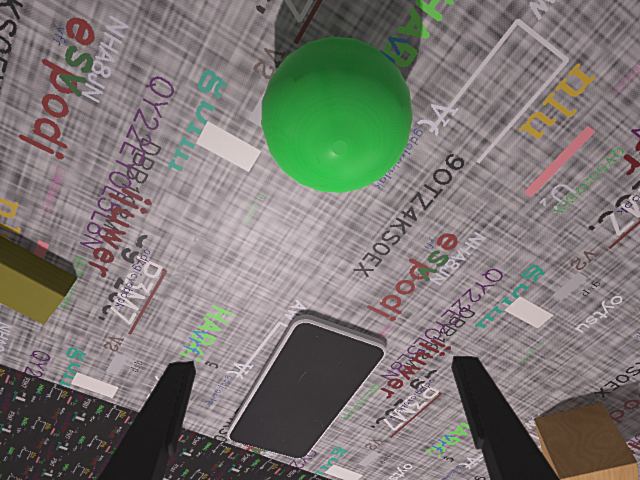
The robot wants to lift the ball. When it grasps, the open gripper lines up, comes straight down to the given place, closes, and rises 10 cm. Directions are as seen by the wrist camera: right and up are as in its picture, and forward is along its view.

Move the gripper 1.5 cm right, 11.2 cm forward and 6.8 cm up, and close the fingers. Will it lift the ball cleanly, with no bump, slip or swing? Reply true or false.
false

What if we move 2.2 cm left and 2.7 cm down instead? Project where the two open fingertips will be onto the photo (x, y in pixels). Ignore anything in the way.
(114, 465) and (370, 460)

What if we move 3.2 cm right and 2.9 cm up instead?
(309, 261) and (566, 256)

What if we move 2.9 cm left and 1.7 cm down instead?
(90, 427) and (347, 422)

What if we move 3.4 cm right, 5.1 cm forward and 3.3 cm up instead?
(319, 245) and (506, 241)

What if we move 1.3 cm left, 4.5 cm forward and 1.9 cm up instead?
(191, 283) and (383, 279)

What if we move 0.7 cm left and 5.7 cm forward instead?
(214, 328) and (394, 324)

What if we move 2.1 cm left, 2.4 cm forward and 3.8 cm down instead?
(149, 464) and (367, 460)

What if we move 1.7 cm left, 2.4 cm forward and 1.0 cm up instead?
(163, 317) and (380, 312)
